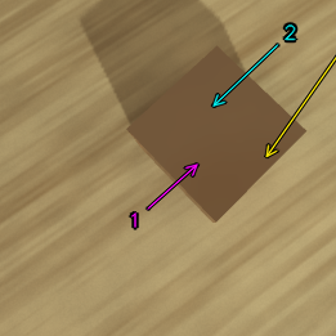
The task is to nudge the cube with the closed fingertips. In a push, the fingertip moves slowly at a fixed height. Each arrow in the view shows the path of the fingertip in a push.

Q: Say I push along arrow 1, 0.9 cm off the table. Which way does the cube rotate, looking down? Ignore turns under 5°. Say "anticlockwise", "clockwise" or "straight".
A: straight
